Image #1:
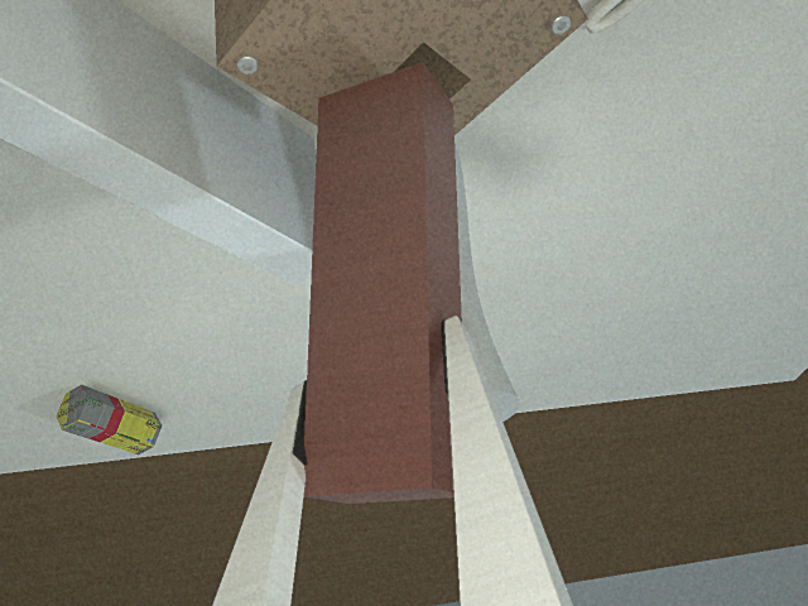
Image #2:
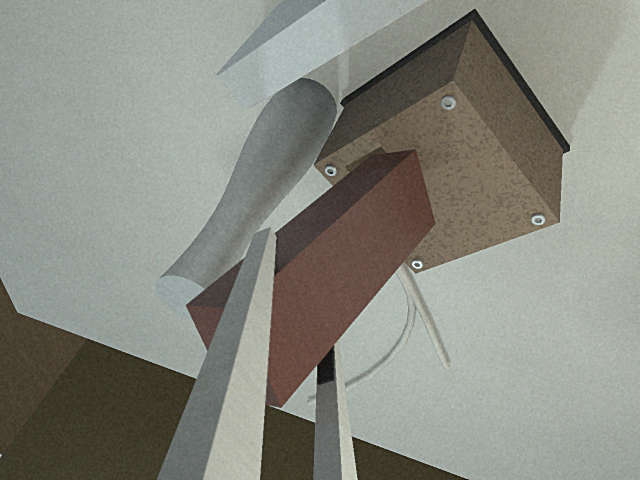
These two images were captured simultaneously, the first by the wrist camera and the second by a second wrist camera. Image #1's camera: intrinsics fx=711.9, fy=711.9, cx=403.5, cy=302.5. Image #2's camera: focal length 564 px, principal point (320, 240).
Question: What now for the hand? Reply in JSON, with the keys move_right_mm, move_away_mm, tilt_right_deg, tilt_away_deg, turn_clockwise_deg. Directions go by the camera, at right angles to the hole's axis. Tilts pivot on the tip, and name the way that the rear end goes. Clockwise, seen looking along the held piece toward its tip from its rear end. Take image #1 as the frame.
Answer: {"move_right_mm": 6.1, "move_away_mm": 9.5, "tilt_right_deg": 12, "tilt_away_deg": -13, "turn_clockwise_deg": -18}
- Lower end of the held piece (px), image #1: (386, 101)
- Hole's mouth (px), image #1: (409, 98)
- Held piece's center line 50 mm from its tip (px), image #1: (386, 278)
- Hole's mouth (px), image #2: (386, 183)
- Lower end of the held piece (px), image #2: (403, 189)
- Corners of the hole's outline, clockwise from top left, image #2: (344, 166), (381, 146), (428, 200), (390, 217)
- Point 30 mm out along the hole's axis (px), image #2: (366, 234)
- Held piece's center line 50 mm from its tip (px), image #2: (334, 256)
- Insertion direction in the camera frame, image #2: [0.31, -0.68, 0.66]
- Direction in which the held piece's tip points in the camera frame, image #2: [0.53, -0.48, 0.70]
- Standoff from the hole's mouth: 10 mm
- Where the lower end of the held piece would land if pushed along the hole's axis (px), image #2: (408, 173)
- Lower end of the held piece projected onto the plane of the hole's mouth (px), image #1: (380, 77)
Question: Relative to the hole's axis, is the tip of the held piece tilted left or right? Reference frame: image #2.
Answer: Right
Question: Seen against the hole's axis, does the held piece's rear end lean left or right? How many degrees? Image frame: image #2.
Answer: Left, 16 deg
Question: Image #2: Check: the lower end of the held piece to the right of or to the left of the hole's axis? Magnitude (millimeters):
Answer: Right, 7 mm
